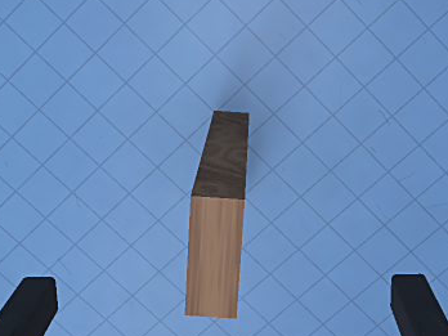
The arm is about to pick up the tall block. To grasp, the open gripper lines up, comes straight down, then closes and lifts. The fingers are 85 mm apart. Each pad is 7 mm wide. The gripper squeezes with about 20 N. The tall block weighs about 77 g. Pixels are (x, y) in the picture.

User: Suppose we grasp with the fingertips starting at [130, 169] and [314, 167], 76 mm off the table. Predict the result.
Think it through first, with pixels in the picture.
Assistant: Way in: clear.
The fingers overlap it by 42 mm from their tips.
Width at the pads: 21 mm
Once gripped, the pads press on it head-on.
Weight: about 77 g
Center of mass: [223, 195], 21 mm horizontally from the middle of where it's gripped
The pads can hold that.
Answer: It's held firmly, and lifts cleanly.
